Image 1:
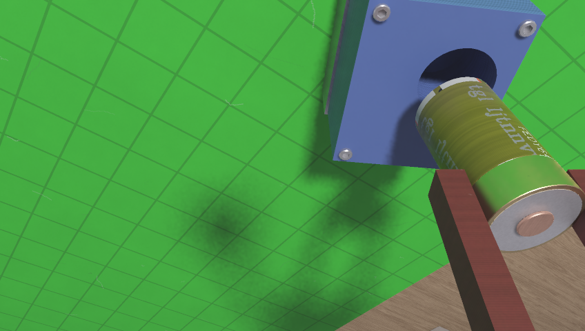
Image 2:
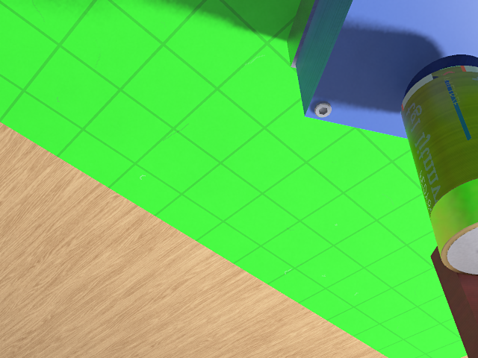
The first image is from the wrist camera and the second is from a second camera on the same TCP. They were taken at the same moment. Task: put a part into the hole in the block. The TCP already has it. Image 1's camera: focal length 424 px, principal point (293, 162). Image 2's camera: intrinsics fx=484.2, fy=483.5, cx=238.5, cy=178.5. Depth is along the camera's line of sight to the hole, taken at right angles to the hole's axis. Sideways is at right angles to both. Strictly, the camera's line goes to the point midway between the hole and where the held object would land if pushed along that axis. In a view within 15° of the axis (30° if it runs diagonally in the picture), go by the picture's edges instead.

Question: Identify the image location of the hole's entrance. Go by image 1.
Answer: (456, 83)
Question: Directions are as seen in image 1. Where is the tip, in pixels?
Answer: (453, 110)
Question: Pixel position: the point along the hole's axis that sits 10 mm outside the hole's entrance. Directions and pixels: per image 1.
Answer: (463, 96)
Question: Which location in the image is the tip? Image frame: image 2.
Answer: (448, 102)
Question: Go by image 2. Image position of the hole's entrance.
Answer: (448, 94)
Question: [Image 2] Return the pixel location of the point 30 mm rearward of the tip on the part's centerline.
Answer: (472, 165)
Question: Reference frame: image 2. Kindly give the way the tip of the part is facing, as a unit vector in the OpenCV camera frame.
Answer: [0.03, -0.77, 0.64]
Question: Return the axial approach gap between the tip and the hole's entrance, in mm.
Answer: 12.3 mm
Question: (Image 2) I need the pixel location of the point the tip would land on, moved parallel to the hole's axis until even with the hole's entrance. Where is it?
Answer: (437, 84)
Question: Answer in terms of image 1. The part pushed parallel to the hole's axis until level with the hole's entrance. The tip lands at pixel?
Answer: (445, 94)
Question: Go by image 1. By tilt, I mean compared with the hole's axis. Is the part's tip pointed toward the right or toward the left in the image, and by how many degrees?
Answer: Toward the left, 7°
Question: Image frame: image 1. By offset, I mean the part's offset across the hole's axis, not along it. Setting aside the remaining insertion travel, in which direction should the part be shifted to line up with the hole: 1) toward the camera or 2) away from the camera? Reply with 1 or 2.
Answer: 1
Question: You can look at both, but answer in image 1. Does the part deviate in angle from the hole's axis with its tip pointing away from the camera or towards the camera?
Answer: towards
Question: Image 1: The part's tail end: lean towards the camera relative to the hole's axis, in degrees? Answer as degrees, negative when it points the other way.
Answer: -5
